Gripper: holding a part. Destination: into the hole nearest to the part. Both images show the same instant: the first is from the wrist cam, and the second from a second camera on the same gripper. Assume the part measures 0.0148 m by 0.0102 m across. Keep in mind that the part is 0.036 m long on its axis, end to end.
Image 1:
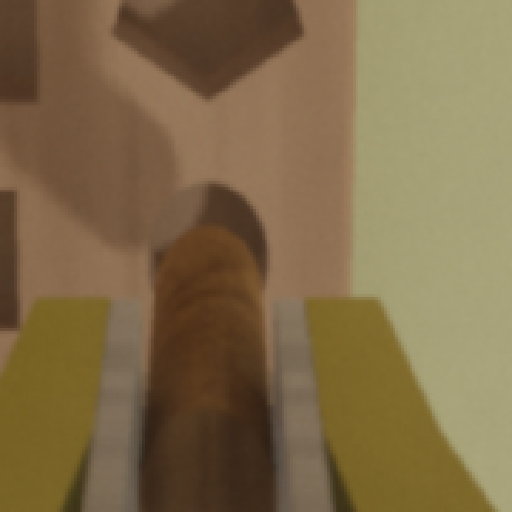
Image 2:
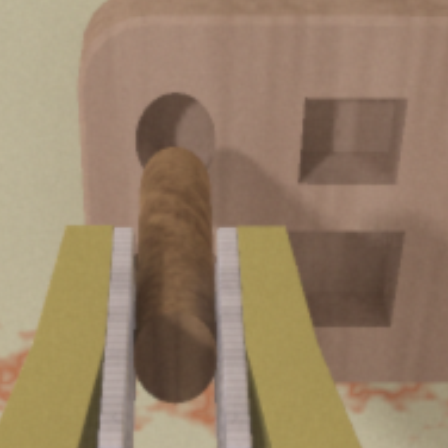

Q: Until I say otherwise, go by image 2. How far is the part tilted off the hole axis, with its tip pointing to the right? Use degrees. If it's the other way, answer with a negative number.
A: 0
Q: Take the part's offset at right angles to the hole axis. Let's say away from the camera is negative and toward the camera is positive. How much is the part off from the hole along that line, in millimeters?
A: -1.0 mm
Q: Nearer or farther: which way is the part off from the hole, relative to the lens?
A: Farther
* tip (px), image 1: [208, 300]
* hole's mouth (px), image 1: [207, 261]
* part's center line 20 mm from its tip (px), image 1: [207, 398]
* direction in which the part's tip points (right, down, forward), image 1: [0.00, -0.22, 0.98]
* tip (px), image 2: [175, 190]
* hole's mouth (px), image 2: [175, 141]
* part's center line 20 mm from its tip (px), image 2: [175, 275]
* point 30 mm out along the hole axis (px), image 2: [175, 261]
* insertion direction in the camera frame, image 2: [0.00, -0.62, 0.78]
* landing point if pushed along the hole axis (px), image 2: [175, 147]
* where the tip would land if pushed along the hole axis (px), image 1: [208, 252]
